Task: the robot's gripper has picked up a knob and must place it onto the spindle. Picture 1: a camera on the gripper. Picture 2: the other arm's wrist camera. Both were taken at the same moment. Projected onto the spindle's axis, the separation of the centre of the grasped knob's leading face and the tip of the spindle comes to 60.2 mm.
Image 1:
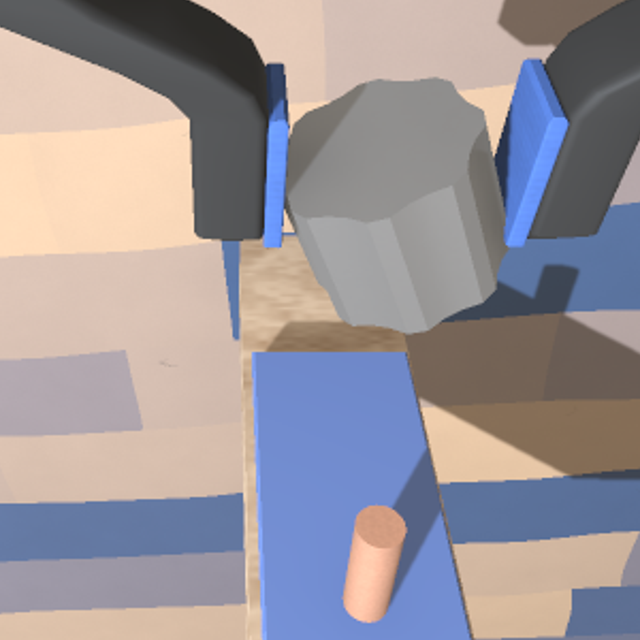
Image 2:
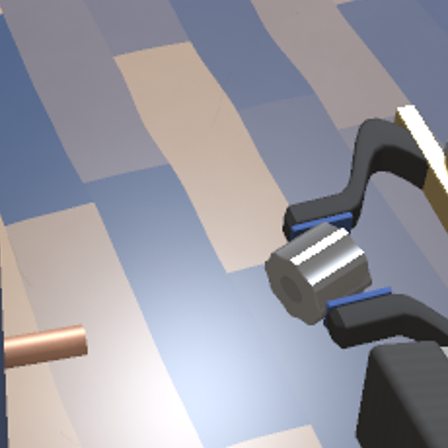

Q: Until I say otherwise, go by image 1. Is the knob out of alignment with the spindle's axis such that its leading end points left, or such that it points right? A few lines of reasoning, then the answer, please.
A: Leading end at [410, 259]
10 mm back along its center line: [391, 201]
If it were straight, that would be at [423, 191]
The difference has a component of 28.6 px left
At about 9.0 px/mm, that's 28.6 / 9.0 = 3.2 mm
Its tail end leans asin(3.2 / 10) = 19° that way, so its leading end points right
Final answer: Right
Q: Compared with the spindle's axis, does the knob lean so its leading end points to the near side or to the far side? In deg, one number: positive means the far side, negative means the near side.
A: 12
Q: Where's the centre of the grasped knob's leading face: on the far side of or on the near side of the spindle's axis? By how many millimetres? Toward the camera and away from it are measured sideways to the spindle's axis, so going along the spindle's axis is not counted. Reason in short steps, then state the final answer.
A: Image 1: leading end at [410, 259], spindle at [380, 526]
Image 2: leading end at [291, 289], spindle at [83, 339]
Let g be the gap along the axis, d the offset away from image 1's camera, and s the offset to the right in image 1
s ≈ -2.7 mm
In image 1 it looks 31.6 mm out along the axis: 0.57 g + 0.82 d + 0.01 s = 31.6
In image 2 it looks 59.5 mm out along the axis: 0.99 g - 0.1 d + 0.12 s = 59.5
Solving: g = 60.1 mm, d = -3.2 mm
Final answer: Near side, 3.2 mm
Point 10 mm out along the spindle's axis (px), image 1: [387, 491]
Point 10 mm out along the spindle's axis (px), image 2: [119, 333]
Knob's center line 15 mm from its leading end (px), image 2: [332, 263]
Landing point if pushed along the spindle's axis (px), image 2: [81, 325]
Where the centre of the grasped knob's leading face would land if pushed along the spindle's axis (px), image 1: [361, 536]
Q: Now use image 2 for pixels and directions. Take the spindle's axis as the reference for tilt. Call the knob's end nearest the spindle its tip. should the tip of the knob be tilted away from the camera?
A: yes
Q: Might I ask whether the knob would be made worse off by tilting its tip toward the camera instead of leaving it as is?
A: Yes
